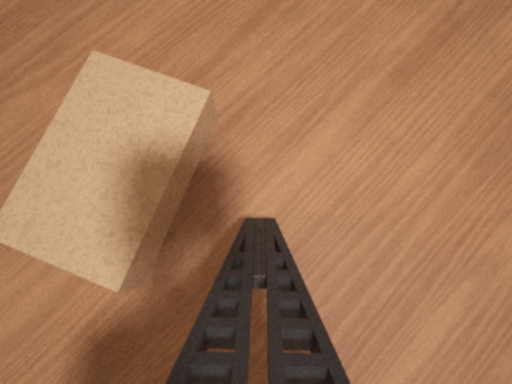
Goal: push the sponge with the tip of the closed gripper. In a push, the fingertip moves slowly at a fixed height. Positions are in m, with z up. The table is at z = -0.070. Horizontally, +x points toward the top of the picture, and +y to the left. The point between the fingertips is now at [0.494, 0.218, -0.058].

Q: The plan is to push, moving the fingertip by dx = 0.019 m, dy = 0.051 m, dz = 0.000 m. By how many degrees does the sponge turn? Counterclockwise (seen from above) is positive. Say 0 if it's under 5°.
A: 0
